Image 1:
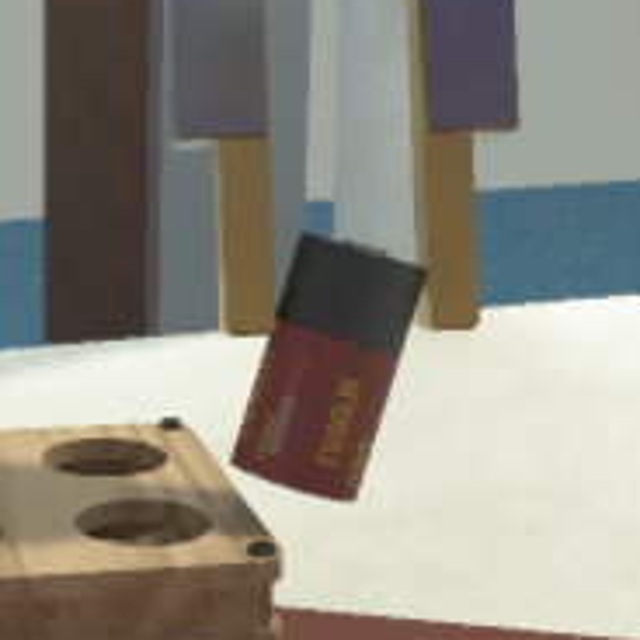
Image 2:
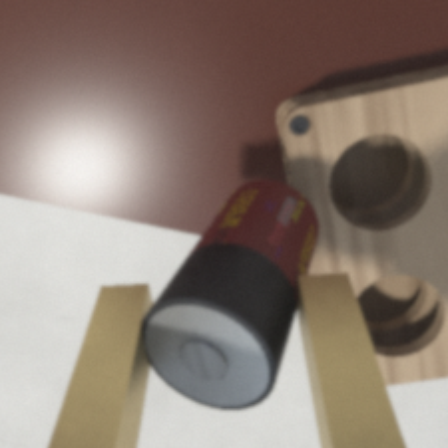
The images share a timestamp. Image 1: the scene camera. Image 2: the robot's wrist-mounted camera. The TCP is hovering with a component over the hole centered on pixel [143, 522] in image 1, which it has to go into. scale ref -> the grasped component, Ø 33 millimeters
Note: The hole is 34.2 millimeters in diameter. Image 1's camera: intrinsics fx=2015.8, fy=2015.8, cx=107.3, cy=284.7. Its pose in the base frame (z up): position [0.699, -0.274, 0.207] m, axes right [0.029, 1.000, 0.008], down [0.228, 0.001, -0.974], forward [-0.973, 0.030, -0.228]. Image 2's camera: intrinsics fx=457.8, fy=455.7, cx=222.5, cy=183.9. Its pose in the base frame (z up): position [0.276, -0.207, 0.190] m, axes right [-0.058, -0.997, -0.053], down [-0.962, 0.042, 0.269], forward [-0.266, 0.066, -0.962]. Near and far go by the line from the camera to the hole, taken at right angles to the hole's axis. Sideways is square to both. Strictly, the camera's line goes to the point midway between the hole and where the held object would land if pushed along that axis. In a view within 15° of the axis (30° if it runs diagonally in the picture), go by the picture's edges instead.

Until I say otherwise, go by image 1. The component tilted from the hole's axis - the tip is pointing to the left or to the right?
left
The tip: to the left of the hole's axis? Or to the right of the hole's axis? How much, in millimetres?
37 mm right
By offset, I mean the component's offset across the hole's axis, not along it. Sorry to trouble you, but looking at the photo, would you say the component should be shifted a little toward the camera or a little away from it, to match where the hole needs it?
toward
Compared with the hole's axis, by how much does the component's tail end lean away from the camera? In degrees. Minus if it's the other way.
11.4
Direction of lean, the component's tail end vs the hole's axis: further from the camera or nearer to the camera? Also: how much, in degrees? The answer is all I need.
11.4 degrees further
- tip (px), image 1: (292, 482)
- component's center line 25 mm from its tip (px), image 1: (321, 387)
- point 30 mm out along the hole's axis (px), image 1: (144, 404)
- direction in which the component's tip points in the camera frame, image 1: [-0.29, 0.96, 0.05]
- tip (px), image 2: (270, 223)
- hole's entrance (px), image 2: (380, 183)
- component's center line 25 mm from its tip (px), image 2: (249, 266)
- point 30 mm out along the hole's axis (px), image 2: (410, 212)
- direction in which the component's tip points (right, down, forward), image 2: [0.33, -0.42, 0.84]
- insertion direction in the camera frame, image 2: [0.05, -0.27, 0.96]
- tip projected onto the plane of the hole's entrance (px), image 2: (269, 216)
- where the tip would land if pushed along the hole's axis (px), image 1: (291, 507)
